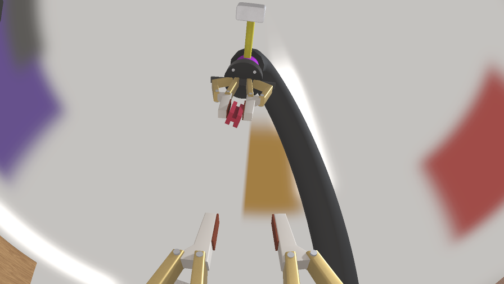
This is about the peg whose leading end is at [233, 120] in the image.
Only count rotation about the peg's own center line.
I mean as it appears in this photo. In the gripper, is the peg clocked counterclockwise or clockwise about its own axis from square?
Clockwise
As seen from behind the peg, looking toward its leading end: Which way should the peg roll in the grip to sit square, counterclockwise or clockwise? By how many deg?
Clockwise, 17°
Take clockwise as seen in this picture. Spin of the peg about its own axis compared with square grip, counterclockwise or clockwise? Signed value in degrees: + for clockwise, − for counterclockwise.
17
